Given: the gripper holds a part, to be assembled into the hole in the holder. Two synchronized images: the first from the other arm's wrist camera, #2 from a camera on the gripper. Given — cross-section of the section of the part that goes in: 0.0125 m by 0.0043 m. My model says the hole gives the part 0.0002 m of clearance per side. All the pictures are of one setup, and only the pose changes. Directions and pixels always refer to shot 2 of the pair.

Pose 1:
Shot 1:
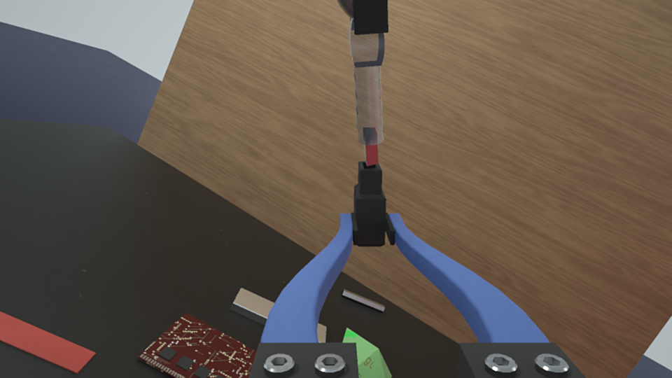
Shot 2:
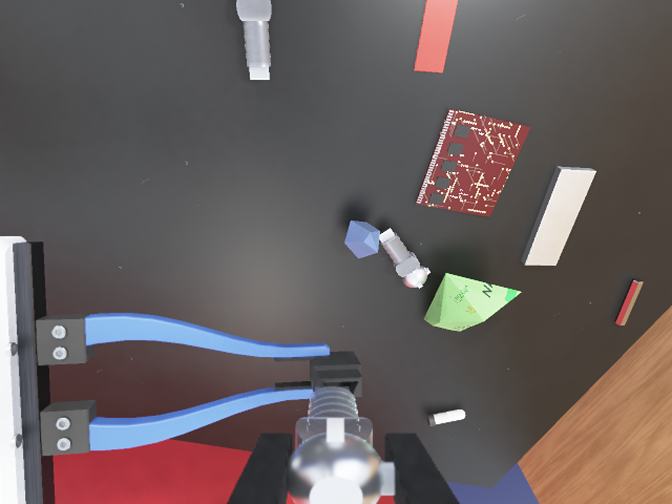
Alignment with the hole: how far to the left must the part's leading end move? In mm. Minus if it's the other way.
-4
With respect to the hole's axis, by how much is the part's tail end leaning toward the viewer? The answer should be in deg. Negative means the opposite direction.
6
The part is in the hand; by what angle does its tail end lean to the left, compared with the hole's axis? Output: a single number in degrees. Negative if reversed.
5
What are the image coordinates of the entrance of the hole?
[341, 388]
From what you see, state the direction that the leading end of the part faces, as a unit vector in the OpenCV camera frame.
[0.00, 0.00, 1.00]

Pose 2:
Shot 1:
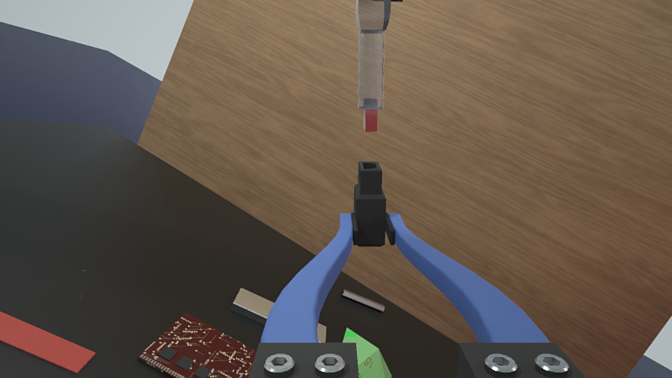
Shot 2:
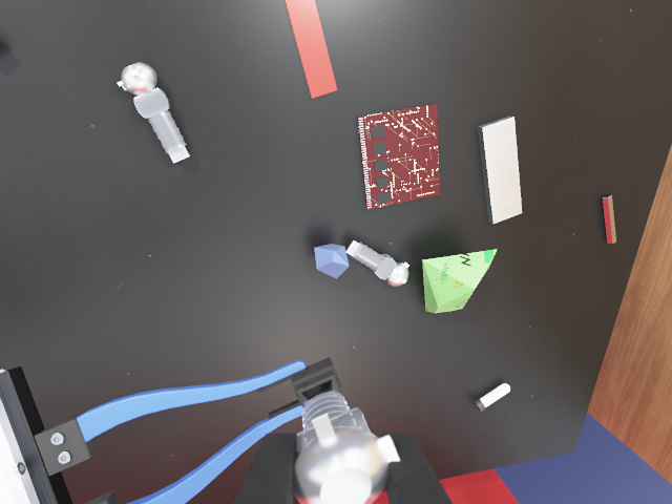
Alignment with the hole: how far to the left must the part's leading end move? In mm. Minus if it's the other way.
0
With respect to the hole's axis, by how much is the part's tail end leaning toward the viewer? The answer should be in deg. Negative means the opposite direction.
0
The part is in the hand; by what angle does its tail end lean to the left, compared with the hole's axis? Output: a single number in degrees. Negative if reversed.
0
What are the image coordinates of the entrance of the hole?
[318, 391]
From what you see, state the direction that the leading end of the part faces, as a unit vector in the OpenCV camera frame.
[-0.09, 0.07, 0.99]

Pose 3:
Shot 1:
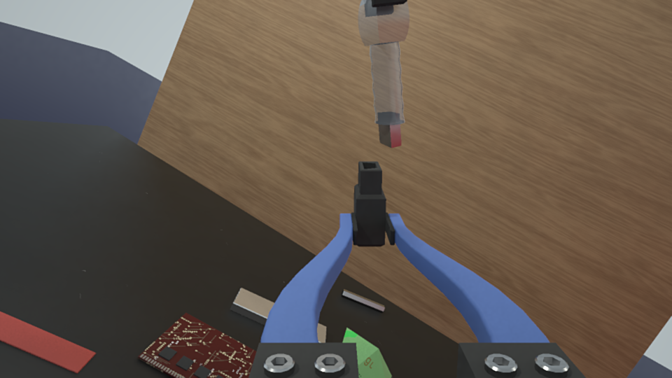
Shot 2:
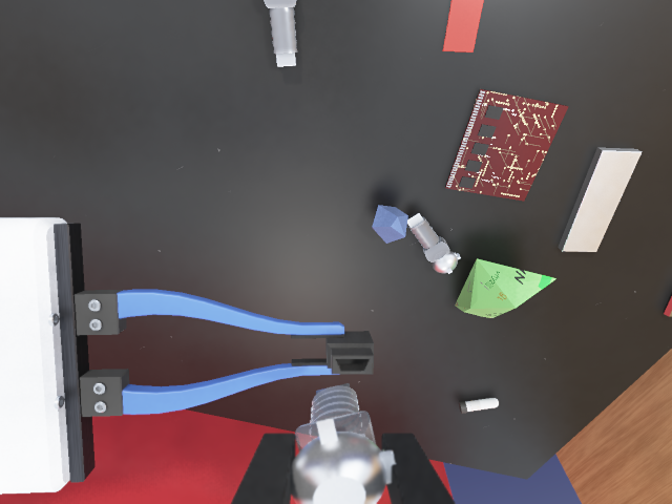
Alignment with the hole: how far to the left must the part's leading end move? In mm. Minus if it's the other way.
-9
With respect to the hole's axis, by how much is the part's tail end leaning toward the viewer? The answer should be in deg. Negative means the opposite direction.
6
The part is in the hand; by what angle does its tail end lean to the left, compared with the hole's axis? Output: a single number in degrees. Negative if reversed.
0
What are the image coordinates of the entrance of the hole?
[352, 365]
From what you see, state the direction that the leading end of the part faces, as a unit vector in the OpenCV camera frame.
[0.00, 0.00, 1.00]

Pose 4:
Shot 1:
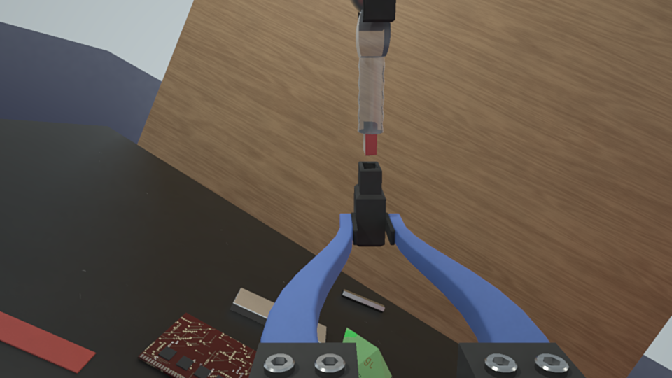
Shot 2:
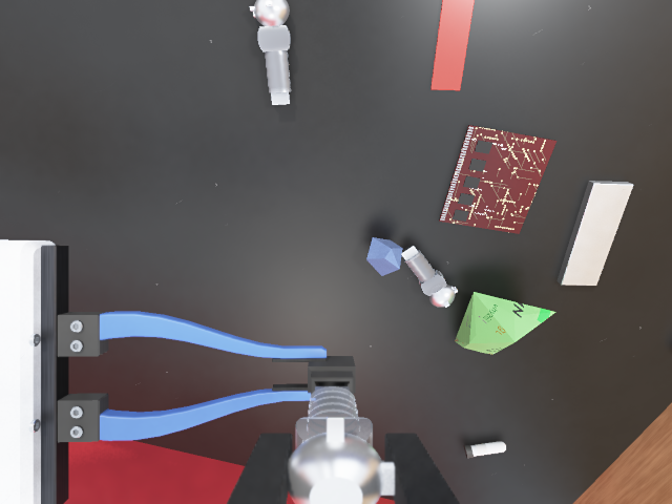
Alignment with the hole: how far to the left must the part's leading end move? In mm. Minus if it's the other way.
0
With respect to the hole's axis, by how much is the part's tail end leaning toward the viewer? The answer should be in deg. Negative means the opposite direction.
0
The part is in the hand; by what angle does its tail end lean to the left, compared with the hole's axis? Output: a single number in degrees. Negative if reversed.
0
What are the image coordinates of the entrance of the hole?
[331, 388]
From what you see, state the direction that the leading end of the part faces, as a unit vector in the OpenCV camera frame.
[0.00, 0.00, 1.00]
